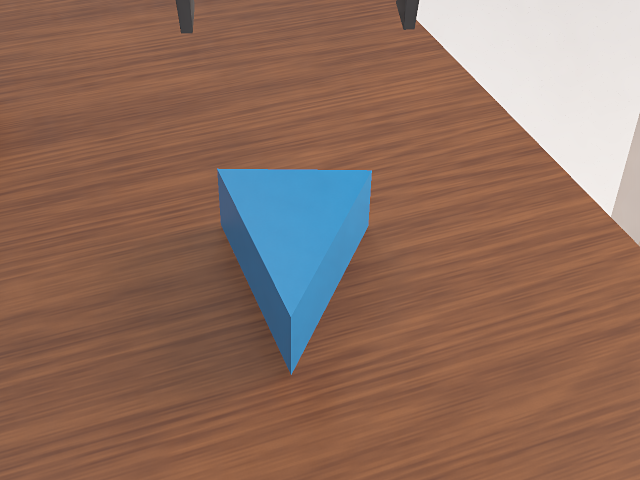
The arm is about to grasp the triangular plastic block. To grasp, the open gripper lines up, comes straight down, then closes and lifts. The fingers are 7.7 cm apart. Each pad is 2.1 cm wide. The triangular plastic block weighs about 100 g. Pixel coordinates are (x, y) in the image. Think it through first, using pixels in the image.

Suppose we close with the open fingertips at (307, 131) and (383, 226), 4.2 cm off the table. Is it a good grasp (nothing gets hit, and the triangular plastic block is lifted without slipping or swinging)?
Way in: clear.
Between the pads: nothing. They close 0.9 cm short of it.
Answer: No
